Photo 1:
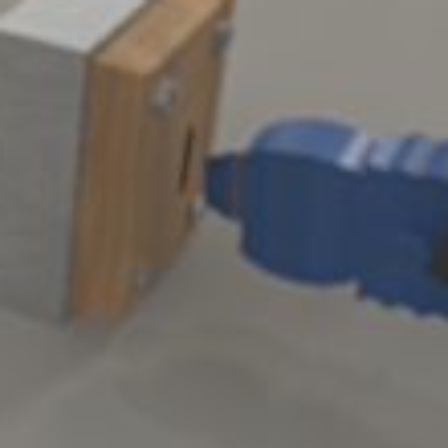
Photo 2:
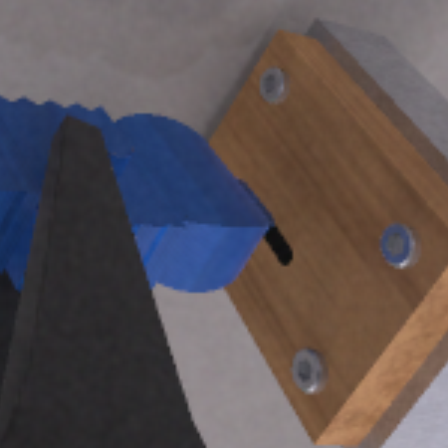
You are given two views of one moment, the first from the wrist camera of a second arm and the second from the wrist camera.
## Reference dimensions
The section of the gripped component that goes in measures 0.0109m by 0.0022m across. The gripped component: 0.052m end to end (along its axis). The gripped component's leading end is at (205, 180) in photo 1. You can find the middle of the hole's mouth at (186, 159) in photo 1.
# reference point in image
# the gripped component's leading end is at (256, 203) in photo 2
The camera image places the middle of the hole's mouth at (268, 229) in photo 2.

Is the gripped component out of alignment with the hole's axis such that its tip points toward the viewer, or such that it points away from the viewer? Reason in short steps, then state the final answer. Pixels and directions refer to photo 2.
If it were straight, the gripped component would be seen about 49° from end-on
It's seen about 45° from end-on
Its rear end leans 49 - 45 = 4° toward the viewer, so its tip points away from the viewer
Final answer: Away
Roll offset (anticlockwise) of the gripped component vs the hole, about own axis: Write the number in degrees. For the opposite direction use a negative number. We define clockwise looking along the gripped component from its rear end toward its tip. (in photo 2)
1
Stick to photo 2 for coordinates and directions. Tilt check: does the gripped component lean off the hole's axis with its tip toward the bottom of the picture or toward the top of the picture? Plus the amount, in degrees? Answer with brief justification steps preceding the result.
Tip at (256, 203)
30 mm back along its center line: (60, 192)
If it were straight, that would be at (52, 170)
The difference has a component of 20.2 px toward the bottom of the picture
At about 9.27 px/mm, that's 20.2 / 9.27 = 2.2 mm
Its rear end leans asin(2.2 / 30) = 4° that way, so its tip points toward the top of the picture
Final answer: Up, 4°
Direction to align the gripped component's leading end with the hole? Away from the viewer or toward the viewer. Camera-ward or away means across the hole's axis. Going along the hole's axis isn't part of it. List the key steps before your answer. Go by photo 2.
Photo 2: tip at (256, 203), hole at (268, 229)
Photo 1: tip at (205, 180), hole at (186, 159)
Let g be the gap along the axis, d the offset away from photo 2's camera, and s the offset downward in photo 2
s ≈ -2.9 mm
In photo 2 it looks 1.8 mm out along the axis: 0.74 g + 0.67 d + 0.01 s = 1.8
In photo 1 it looks 3.2 mm out along the axis: 0.97 g + 0.24 d + 0.09 s = 3.2
Solving: g = 4.0 mm, d = -1.7 mm
Final answer: Away
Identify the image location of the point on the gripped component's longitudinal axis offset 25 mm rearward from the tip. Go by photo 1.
(405, 221)
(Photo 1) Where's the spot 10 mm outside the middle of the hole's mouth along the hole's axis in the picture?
(258, 180)
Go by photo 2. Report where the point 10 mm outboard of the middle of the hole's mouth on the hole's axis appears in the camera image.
(207, 220)
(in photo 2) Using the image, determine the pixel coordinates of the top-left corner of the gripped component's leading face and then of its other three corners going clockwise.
(242, 178), (275, 220), (270, 229), (237, 188)
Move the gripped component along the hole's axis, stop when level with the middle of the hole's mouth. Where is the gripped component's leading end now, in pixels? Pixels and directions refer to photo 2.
(280, 207)
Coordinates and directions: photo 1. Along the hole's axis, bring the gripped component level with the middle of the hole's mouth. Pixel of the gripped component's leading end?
(177, 172)
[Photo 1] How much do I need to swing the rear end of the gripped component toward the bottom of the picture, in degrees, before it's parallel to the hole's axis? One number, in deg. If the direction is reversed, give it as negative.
5
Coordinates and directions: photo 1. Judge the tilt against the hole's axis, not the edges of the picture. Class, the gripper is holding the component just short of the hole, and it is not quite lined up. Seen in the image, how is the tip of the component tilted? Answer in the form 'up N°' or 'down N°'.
down 5°
